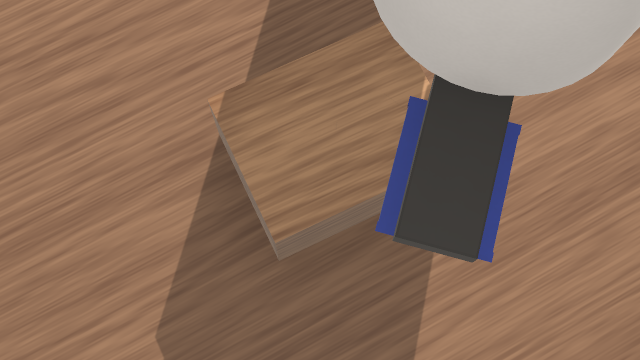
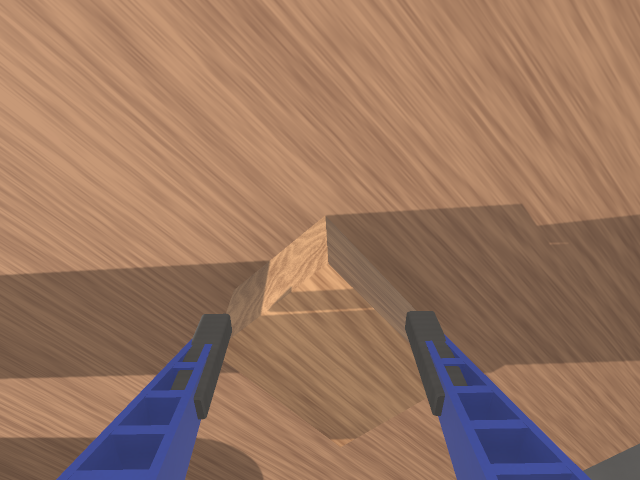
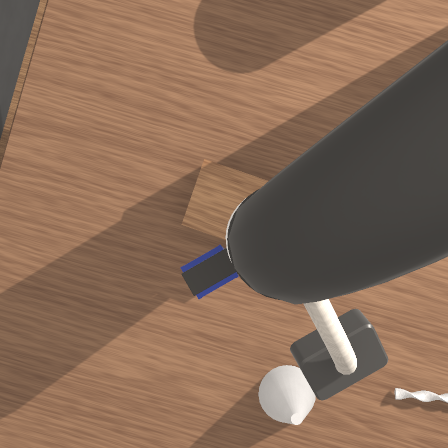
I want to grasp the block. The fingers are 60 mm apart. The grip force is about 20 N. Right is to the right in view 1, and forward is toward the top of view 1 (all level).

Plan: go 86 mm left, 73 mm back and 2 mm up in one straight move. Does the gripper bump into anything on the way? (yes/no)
no
